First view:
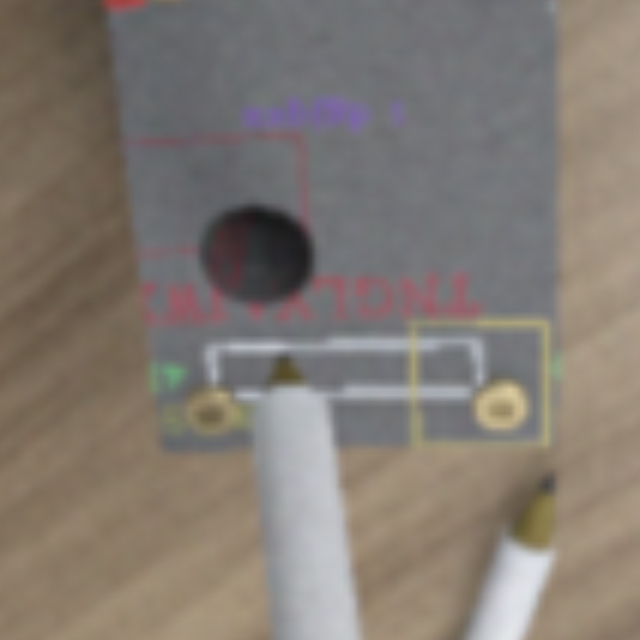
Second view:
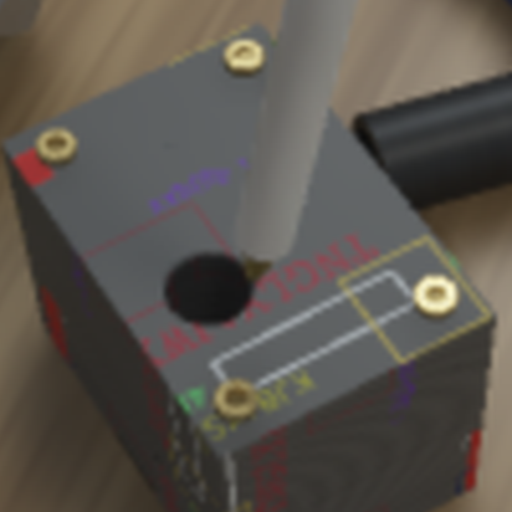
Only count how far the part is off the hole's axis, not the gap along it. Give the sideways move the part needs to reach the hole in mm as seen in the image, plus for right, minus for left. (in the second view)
-5 mm
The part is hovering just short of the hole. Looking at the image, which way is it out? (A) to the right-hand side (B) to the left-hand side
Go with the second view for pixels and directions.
A
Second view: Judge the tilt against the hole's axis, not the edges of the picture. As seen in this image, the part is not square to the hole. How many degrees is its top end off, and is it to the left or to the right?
10 degrees, to the right
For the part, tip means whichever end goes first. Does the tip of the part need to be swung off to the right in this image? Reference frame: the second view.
Yes.
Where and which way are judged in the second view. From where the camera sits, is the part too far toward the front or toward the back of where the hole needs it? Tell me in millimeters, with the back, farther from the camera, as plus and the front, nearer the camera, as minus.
-5 mm
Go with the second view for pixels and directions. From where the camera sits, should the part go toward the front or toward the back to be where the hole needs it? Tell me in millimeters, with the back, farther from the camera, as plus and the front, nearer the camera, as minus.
+5 mm
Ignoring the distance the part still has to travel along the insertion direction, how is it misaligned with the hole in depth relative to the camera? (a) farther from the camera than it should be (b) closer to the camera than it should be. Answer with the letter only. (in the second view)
b
